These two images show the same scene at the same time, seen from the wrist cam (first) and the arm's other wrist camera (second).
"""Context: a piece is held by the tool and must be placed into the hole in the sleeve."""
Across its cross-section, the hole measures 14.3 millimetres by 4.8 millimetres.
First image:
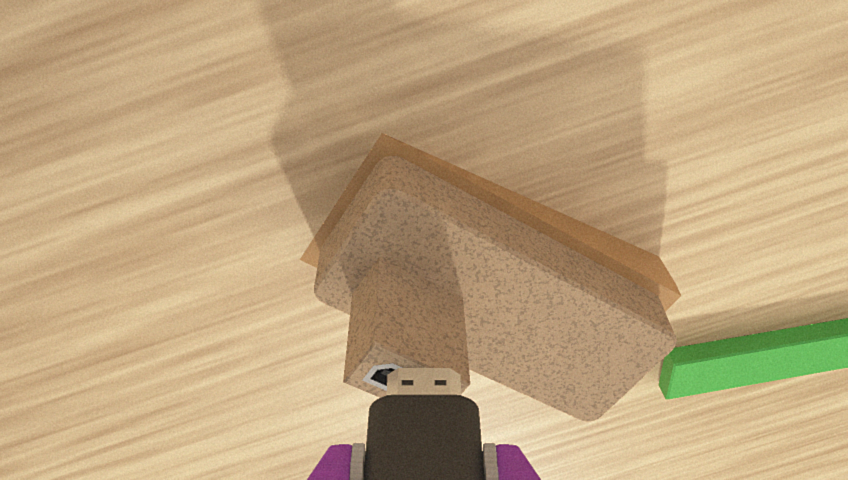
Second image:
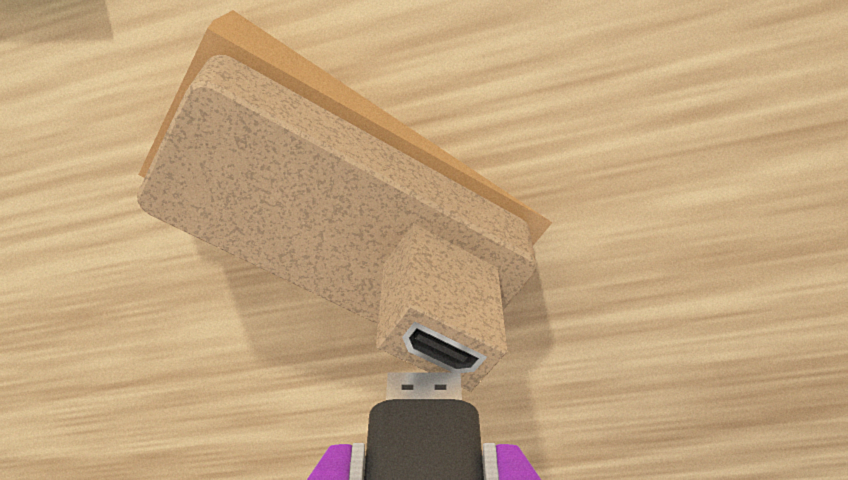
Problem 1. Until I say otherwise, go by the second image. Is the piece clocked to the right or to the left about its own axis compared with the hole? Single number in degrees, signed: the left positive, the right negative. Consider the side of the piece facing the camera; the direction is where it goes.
+32
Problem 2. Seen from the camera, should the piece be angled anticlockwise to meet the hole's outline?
No
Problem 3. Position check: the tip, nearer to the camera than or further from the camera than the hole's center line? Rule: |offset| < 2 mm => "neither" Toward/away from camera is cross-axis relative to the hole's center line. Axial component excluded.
Further
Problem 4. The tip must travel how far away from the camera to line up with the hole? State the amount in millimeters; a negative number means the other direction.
-5.1
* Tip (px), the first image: [423, 375]
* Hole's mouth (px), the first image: [406, 384]
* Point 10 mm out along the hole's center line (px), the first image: [406, 422]
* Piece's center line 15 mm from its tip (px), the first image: [423, 434]
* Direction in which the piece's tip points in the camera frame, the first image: [0.00, -0.56, 0.83]
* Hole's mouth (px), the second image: [441, 351]
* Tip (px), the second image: [424, 380]
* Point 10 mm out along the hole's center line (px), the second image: [442, 387]
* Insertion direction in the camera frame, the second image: [0.01, -0.55, 0.83]
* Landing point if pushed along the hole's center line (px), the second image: [424, 370]
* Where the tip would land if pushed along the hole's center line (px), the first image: [423, 365]
